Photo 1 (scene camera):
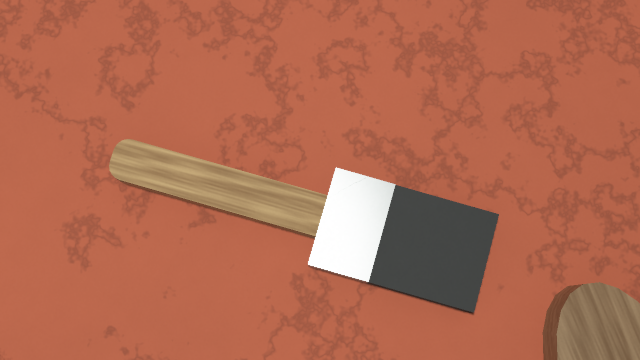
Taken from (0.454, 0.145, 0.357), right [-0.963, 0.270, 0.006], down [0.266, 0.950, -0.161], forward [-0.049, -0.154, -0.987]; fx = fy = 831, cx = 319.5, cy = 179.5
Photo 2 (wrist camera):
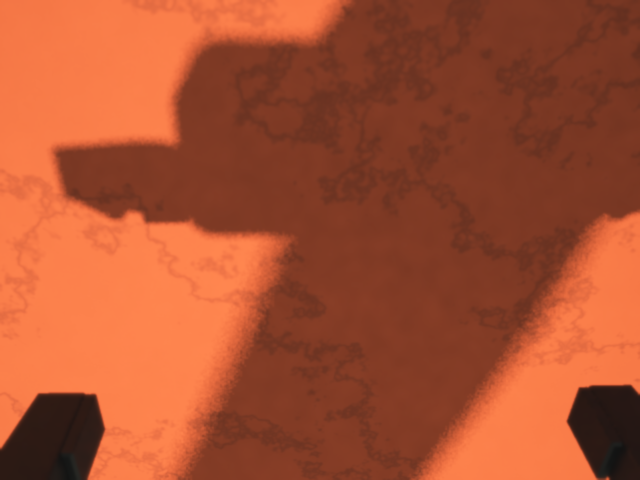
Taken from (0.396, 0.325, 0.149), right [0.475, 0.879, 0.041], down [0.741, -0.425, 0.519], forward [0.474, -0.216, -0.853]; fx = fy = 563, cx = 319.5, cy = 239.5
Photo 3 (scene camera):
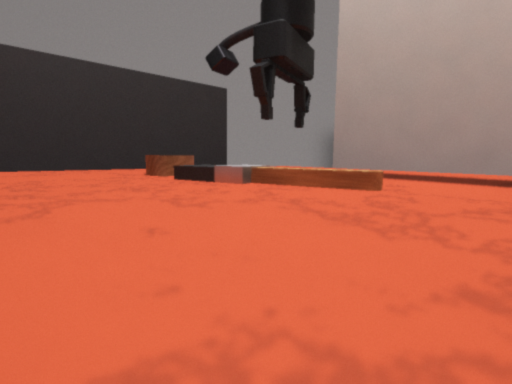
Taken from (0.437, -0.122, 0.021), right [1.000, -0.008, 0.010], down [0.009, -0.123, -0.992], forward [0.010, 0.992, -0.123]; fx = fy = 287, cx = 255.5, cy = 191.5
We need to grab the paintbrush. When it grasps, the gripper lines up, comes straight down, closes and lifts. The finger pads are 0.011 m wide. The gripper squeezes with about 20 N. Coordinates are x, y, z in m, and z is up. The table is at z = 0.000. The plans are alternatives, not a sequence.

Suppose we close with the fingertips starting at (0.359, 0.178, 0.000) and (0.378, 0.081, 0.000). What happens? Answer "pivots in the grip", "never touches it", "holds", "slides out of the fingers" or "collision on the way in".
collision on the way in

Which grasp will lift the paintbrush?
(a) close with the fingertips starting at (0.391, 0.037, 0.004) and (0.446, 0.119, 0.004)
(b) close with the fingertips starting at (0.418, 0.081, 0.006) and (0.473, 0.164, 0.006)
(b)

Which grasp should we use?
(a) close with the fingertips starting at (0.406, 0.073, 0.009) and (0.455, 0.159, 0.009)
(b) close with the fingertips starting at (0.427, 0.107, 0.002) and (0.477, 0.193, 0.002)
(a)

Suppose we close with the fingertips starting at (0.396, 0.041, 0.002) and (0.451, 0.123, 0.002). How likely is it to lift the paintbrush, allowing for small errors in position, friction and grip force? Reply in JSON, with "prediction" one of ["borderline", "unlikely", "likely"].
{"prediction": "borderline"}
